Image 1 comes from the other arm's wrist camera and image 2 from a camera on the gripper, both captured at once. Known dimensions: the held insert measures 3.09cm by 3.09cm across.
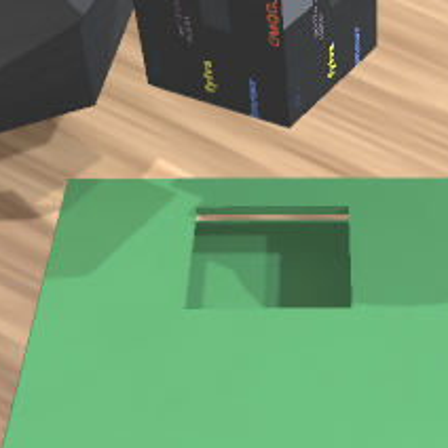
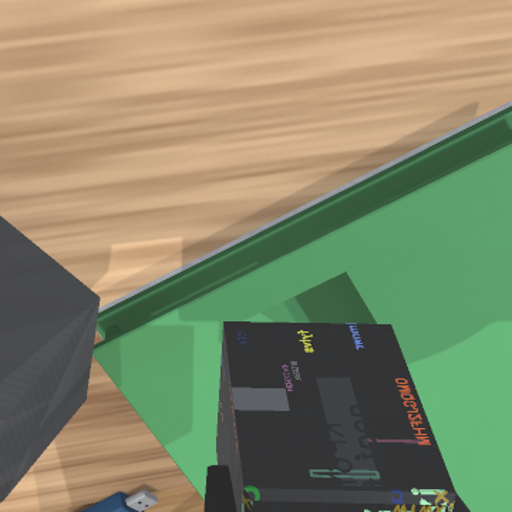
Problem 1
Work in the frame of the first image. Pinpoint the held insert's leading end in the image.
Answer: (264, 70)

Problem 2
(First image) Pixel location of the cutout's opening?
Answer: (270, 255)

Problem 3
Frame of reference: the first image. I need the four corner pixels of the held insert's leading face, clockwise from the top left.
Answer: (158, 88), (243, 19), (368, 53), (288, 128)

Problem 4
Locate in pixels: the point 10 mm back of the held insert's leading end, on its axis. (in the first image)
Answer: (260, 18)

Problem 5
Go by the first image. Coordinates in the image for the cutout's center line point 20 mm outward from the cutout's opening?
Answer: (265, 167)

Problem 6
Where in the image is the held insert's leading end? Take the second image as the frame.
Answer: (299, 383)

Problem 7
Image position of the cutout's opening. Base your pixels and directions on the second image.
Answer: (313, 351)

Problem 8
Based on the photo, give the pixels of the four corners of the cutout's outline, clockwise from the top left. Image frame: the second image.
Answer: (219, 332), (346, 271), (405, 370), (282, 425)

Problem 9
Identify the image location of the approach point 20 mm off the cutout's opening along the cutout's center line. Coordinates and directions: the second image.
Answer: (332, 413)

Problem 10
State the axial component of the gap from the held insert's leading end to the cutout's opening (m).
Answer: 0.029 m

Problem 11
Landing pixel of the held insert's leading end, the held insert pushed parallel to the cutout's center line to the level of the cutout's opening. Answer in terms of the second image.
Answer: (275, 295)

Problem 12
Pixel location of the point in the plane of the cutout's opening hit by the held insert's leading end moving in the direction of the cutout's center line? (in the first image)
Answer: (271, 199)

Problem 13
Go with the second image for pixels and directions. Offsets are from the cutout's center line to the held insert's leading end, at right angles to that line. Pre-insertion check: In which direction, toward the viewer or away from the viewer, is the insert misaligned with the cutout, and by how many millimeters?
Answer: Toward the viewer, 18 mm

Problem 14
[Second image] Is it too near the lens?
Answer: Yes

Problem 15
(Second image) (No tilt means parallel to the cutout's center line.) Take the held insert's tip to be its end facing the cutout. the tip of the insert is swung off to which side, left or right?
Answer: right

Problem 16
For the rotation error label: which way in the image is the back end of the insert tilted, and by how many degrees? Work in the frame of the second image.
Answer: Left, 2°

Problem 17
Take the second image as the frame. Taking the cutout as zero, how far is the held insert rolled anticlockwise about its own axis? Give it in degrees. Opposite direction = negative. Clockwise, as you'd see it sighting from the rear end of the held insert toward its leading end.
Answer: -31

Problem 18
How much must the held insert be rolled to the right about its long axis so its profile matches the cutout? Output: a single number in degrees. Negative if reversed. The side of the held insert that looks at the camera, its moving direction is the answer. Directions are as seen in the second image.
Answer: -31

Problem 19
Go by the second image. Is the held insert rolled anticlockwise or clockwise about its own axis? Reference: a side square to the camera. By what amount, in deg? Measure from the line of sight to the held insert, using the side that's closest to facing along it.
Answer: Clockwise, 14°

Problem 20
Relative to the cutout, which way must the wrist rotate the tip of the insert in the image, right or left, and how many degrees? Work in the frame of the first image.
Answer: Left, 2 degrees
